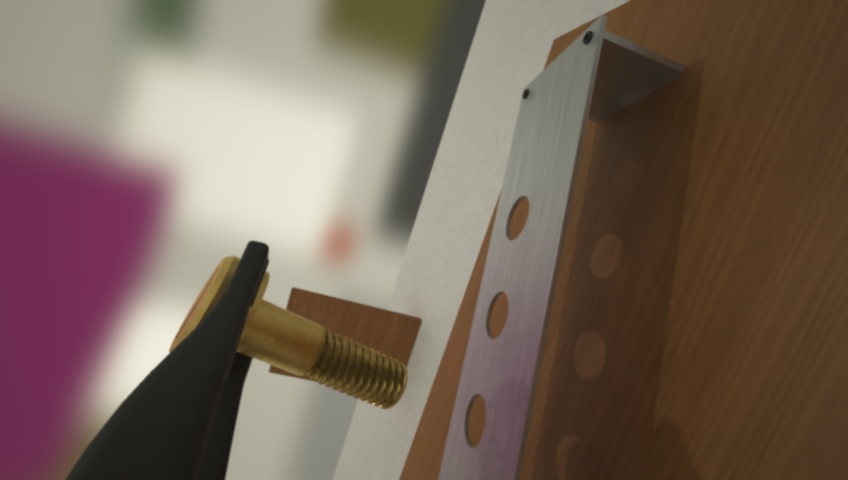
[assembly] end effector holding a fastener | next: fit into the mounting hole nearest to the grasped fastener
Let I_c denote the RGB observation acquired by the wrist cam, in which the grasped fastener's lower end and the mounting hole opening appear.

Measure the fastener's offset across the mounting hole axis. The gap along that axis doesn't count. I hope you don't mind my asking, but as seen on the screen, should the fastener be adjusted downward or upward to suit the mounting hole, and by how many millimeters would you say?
Downward, 5.7 mm
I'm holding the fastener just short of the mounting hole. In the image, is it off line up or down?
up
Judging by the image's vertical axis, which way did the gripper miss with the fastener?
Up
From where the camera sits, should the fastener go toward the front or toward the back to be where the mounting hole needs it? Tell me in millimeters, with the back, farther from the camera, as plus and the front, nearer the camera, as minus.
+2.3 mm
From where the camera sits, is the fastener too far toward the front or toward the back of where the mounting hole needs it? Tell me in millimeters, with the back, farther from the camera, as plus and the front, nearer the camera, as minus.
-2.3 mm
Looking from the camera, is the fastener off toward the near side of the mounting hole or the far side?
Near side
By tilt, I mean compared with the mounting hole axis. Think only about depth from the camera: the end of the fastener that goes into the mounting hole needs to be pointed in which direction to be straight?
Toward the camera
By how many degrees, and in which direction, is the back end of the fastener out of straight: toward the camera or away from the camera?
17°, toward the camera
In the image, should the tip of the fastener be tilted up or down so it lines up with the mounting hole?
up
